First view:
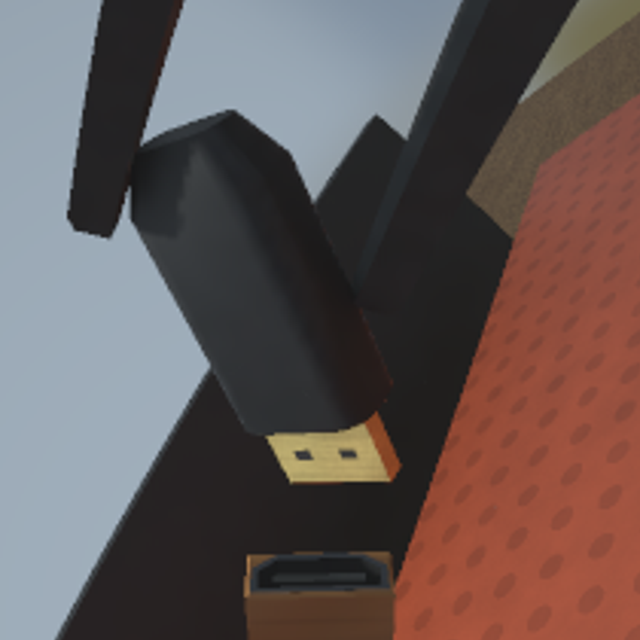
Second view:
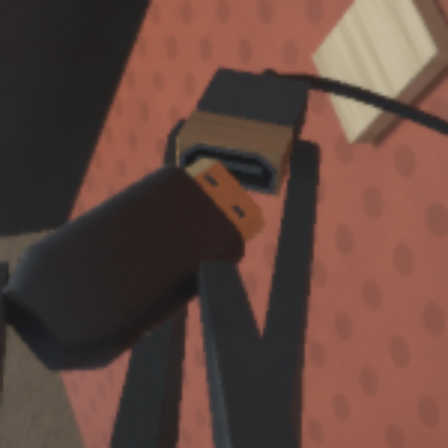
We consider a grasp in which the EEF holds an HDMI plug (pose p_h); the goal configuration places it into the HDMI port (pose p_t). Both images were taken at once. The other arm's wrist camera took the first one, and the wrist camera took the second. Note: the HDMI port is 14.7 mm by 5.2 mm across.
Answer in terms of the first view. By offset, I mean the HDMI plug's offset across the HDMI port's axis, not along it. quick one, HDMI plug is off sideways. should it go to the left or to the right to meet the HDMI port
to the left

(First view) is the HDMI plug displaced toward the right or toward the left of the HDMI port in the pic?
toward the right

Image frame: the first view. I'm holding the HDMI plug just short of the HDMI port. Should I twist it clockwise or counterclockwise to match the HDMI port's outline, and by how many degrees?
Counterclockwise, 31 degrees.

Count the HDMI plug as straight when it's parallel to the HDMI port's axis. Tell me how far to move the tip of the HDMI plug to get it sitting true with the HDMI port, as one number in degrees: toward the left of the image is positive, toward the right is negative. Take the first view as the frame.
22°

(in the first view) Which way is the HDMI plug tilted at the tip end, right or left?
Right

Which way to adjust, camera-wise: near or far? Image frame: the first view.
Near.
